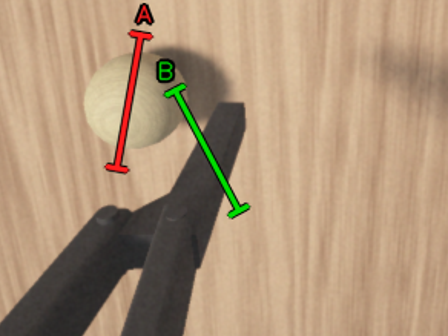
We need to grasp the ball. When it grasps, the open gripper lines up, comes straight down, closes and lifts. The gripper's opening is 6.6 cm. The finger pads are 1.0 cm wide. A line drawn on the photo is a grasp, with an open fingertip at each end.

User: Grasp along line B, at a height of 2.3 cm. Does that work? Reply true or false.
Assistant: false
